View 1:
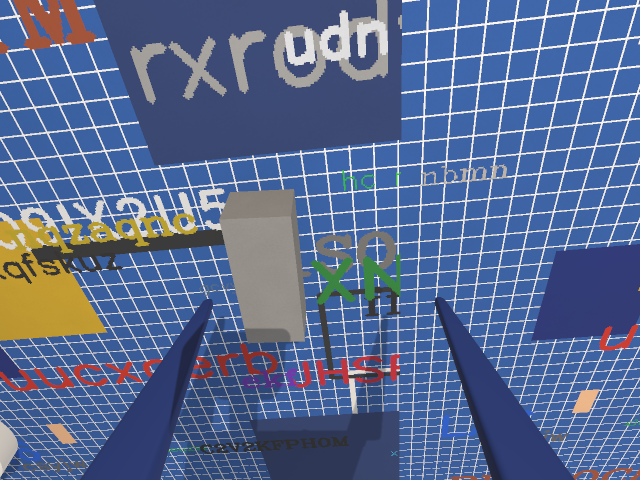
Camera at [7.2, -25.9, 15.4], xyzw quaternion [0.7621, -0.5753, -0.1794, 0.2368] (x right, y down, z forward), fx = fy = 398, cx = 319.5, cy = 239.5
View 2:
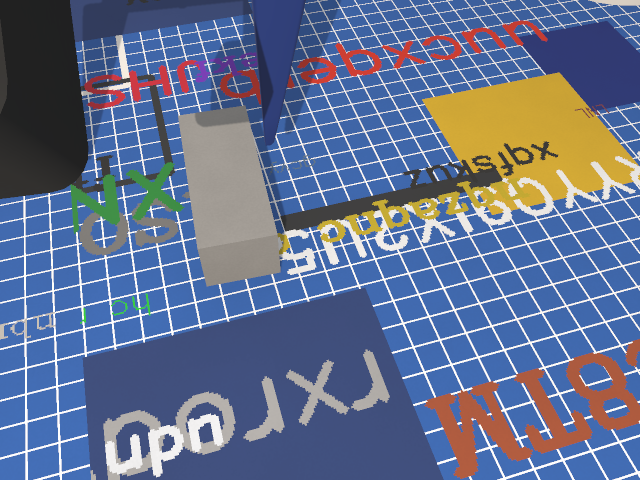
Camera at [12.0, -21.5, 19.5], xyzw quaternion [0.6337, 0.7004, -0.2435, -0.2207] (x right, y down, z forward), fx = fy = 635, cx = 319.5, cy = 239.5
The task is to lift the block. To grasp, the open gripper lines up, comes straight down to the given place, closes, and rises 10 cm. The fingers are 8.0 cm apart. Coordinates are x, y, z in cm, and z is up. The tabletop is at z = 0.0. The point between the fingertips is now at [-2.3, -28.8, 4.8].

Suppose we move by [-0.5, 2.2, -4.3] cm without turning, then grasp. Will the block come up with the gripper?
Yes

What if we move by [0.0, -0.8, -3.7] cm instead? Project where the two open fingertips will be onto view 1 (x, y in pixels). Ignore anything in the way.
[249, 247] and [431, 245]

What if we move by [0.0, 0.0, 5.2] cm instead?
[166, 446] and [484, 445]
